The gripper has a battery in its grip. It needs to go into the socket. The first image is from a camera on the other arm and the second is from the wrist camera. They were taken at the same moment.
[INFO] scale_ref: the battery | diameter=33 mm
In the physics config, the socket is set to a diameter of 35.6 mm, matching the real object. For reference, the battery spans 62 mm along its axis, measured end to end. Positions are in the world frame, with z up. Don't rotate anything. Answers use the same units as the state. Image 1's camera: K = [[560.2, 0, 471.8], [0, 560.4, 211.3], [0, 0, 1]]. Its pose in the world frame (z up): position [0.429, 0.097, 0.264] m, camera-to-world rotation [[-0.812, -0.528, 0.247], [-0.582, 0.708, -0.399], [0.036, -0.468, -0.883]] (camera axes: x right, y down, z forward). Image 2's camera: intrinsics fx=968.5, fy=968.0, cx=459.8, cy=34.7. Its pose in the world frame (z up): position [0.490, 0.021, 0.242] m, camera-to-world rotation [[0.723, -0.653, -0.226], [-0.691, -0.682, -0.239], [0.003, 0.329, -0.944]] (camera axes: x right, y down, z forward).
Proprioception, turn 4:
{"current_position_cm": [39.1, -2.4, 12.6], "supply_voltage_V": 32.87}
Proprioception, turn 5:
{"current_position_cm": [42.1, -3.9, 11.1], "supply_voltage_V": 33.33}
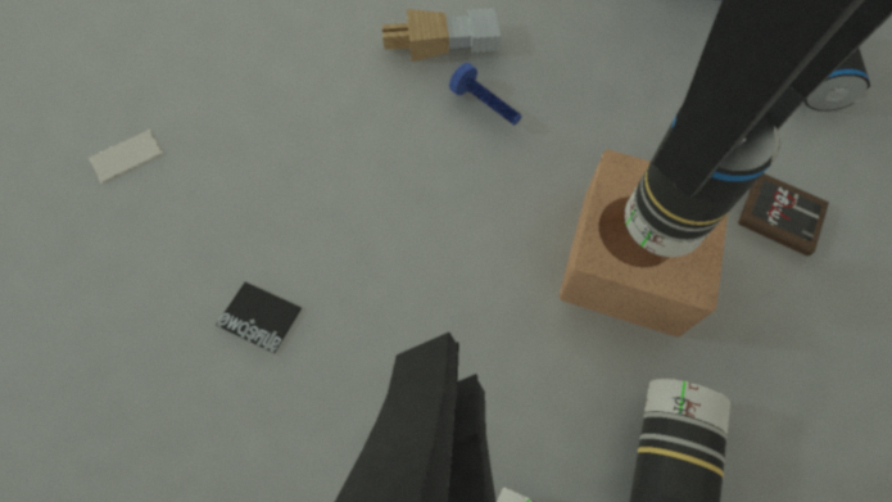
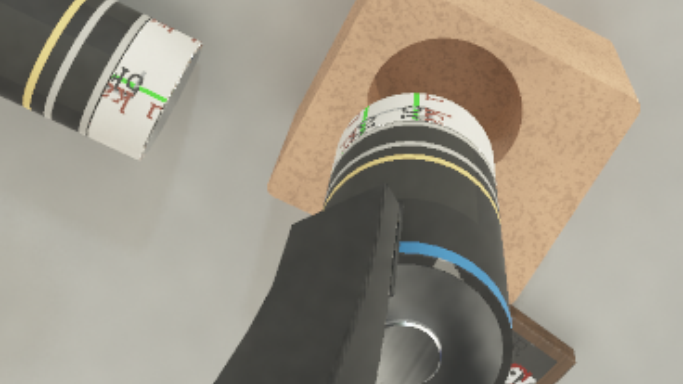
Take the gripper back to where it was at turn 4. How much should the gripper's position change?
[-3.0, 1.5, 1.5]
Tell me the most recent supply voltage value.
33.33 V
